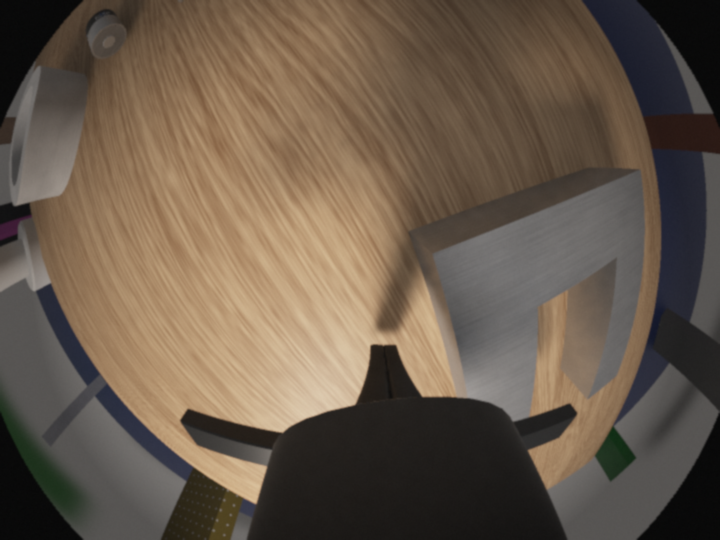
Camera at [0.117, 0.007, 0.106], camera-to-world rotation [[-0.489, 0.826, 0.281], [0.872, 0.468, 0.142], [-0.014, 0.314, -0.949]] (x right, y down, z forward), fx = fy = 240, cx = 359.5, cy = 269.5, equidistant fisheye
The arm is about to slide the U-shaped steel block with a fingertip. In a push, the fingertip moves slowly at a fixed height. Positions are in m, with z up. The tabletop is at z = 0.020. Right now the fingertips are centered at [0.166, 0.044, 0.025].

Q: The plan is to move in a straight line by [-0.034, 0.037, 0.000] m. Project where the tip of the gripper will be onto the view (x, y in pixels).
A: [493, 319]

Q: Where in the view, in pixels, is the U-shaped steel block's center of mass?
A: [556, 313]

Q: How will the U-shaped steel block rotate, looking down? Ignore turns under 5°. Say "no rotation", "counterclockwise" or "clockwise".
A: no rotation
